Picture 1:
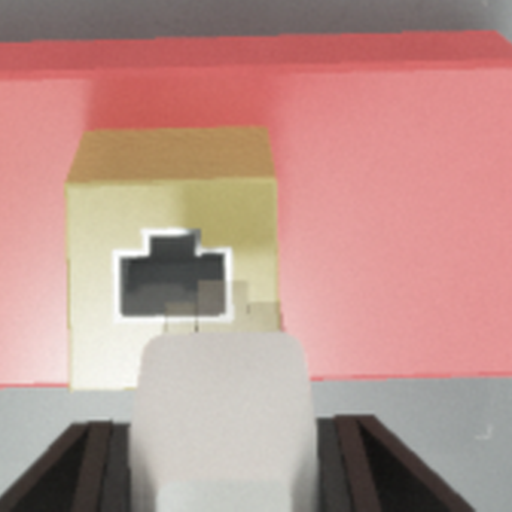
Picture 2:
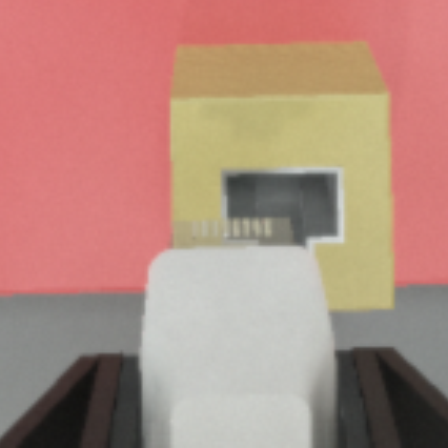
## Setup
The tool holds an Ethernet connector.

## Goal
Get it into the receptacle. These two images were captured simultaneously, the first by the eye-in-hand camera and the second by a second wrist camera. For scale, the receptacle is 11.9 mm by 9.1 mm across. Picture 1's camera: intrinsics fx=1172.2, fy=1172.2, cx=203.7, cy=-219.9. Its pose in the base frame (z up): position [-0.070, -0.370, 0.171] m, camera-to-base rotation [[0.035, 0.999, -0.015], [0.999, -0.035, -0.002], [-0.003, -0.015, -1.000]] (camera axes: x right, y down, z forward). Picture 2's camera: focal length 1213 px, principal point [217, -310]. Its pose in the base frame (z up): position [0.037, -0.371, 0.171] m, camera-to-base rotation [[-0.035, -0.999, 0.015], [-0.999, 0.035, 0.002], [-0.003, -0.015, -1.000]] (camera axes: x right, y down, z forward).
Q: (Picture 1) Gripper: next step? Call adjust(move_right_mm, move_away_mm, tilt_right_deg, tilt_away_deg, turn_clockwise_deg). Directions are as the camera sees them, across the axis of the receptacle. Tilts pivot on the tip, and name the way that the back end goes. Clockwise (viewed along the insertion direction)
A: adjust(-5.5, 0.0, 1, 0, 0)
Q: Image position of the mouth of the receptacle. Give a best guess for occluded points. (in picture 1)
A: [172, 285]
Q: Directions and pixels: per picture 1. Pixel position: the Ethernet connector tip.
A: [224, 334]
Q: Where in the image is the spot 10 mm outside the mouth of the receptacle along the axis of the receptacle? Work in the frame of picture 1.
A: [169, 326]
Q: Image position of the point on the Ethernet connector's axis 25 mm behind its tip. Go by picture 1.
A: [224, 479]
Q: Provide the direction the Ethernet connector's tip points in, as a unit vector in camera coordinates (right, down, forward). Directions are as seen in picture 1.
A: [0.02, 0.01, 1.00]
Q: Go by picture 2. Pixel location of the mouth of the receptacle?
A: [282, 205]
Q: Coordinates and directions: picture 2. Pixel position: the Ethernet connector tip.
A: [231, 252]
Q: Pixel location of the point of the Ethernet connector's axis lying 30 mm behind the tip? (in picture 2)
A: [240, 436]
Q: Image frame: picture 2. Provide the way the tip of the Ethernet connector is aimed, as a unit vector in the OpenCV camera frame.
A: [-0.01, 0.02, 1.00]
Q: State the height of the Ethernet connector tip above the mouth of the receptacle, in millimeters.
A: 11.5 mm
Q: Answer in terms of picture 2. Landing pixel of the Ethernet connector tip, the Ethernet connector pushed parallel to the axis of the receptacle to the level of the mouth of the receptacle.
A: [230, 204]
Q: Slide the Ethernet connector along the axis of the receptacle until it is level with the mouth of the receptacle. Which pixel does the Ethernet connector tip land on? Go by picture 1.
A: [223, 286]
